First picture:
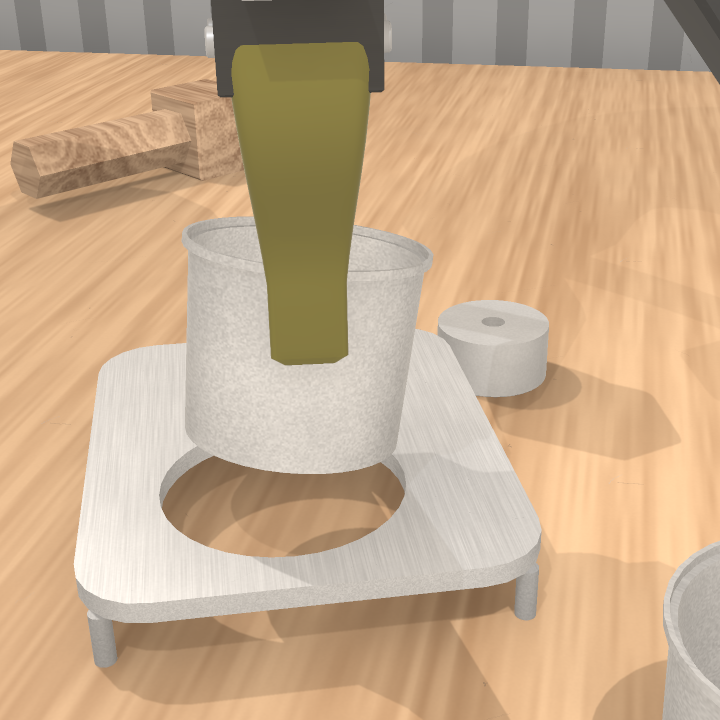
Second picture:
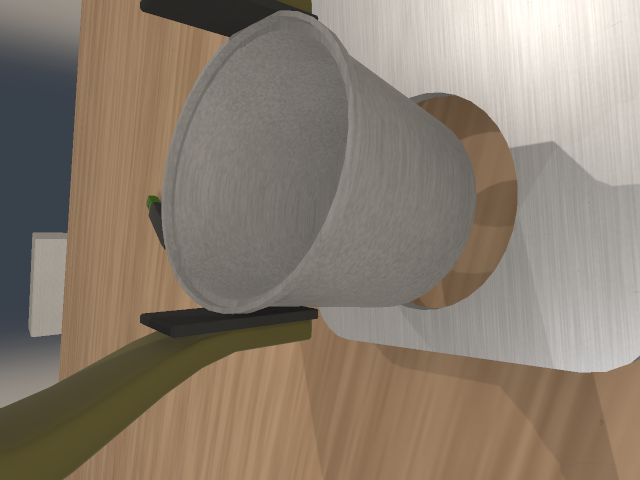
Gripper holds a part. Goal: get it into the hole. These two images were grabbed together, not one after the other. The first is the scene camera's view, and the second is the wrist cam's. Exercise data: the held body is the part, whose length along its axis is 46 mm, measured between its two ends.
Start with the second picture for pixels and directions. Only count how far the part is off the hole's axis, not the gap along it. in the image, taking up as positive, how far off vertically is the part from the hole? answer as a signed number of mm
-2.2 mm
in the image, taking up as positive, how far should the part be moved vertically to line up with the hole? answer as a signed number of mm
+2.2 mm
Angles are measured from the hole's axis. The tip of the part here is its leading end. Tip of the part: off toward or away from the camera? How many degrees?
Away, 6°
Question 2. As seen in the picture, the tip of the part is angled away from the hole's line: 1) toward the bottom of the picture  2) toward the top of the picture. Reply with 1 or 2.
1
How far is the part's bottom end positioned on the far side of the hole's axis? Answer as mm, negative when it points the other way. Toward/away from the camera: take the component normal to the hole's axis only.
-3.0
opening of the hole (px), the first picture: [283, 483]
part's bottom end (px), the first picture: [291, 431]
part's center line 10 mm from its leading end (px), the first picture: [295, 391]
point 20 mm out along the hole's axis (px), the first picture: [279, 412]
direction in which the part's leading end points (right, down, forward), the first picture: [-0.10, 0.95, 0.29]
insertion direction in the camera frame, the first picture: [0.02, 0.90, 0.44]
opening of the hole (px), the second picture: [416, 202]
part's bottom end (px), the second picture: [383, 208]
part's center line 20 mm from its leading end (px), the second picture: [331, 191]
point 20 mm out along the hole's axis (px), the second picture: [365, 198]
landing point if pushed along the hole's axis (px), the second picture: [423, 210]
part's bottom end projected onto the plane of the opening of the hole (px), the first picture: [294, 488]
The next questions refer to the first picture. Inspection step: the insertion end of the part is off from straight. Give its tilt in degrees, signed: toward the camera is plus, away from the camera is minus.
8°
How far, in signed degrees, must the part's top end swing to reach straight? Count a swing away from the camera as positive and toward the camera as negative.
-8°
